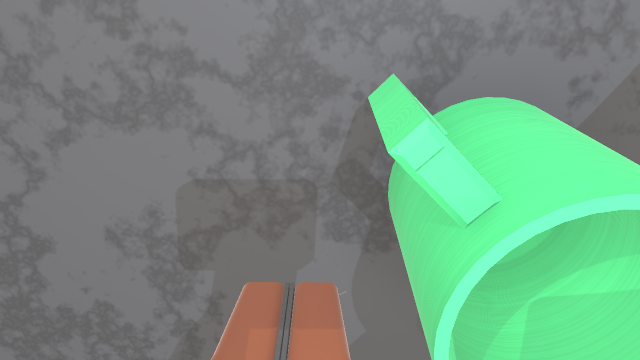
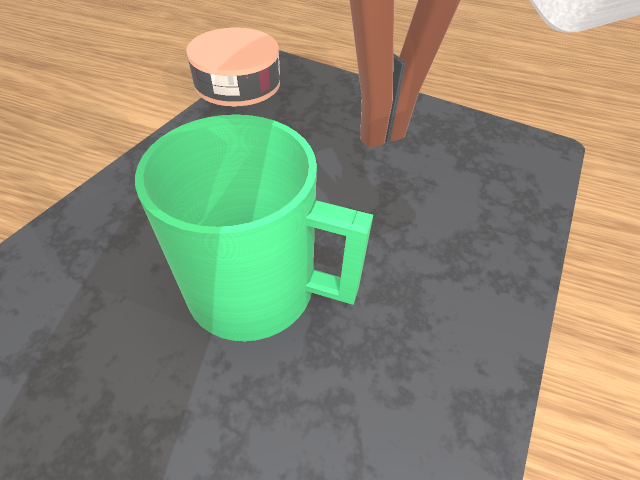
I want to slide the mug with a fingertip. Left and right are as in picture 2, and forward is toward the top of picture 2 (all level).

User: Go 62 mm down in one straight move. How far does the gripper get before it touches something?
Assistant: All the way
